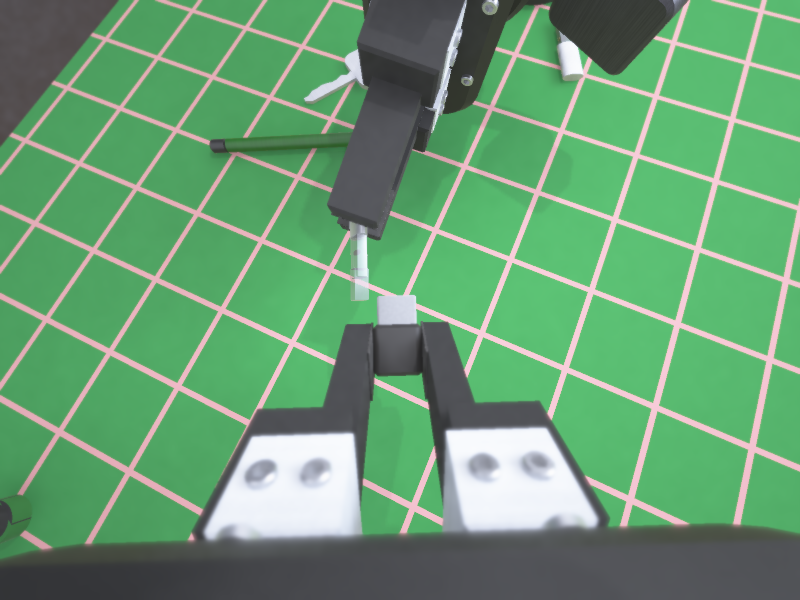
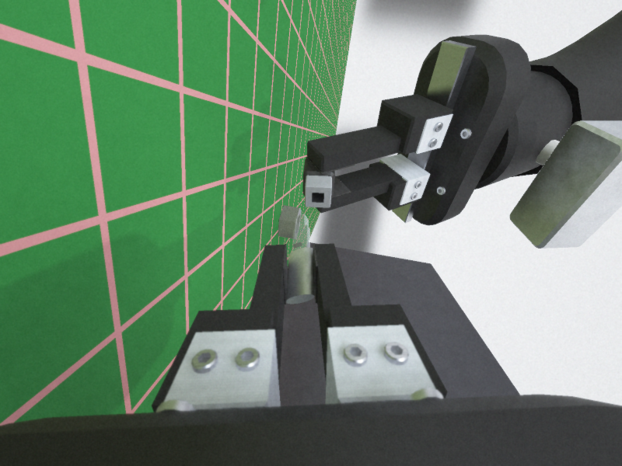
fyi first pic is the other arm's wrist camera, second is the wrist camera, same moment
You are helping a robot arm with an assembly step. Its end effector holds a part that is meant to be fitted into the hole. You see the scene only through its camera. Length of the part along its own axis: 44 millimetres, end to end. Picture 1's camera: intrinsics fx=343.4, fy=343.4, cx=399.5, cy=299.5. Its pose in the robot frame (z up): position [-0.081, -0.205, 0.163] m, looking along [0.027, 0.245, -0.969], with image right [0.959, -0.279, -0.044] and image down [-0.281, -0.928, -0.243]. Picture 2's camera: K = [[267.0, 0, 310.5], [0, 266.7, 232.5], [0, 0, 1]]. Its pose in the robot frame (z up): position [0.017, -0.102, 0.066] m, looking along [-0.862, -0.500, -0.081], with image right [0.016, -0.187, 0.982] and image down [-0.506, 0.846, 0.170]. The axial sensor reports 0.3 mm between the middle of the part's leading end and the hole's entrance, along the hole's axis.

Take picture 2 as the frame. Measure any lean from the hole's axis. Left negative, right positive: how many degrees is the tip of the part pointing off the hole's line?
-3°
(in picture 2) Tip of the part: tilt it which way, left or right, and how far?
3° to the right
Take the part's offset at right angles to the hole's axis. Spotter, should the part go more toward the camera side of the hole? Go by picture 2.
Yes
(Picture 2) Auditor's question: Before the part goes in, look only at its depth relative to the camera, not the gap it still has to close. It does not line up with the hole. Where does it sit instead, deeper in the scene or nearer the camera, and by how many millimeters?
Deeper in the scene, 12.9 mm
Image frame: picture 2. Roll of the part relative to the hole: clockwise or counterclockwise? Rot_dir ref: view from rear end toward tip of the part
counterclockwise
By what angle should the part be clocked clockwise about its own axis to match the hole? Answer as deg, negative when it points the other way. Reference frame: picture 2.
25
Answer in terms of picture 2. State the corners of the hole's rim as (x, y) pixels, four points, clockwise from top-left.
(312, 192), (324, 193), (323, 202), (312, 202)
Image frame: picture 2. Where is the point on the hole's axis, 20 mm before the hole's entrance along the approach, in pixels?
(316, 228)
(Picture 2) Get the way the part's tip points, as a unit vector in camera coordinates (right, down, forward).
[0.00, -0.70, 0.71]
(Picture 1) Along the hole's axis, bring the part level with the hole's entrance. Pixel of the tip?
(359, 301)
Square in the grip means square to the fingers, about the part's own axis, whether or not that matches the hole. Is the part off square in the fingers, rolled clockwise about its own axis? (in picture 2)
no
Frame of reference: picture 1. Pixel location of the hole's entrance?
(396, 297)
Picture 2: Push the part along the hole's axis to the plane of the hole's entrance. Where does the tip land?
(302, 217)
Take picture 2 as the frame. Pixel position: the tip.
(302, 218)
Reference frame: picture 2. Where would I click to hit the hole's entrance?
(317, 197)
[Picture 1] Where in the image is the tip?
(359, 300)
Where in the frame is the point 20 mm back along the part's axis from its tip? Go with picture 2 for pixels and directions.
(301, 249)
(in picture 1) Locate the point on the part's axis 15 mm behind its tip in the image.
(358, 256)
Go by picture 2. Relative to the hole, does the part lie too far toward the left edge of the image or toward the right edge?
It lies too far toward the left edge.
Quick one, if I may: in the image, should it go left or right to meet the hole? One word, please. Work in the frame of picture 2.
right
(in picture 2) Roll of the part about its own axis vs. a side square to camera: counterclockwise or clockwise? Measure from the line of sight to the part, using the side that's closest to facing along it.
counterclockwise
